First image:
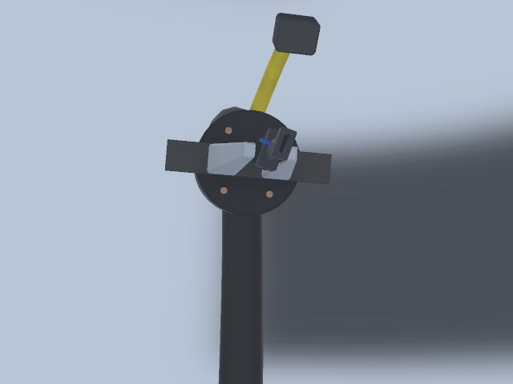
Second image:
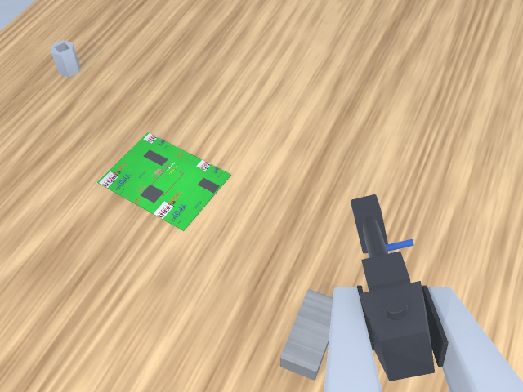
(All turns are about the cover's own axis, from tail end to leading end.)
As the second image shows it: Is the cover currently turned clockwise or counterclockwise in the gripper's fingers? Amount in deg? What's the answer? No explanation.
Counterclockwise, 16°

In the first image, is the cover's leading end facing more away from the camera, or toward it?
Toward

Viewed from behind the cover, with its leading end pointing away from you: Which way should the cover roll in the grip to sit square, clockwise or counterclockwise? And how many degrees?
Clockwise, 16°

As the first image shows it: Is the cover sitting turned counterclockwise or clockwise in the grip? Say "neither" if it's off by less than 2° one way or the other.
Clockwise
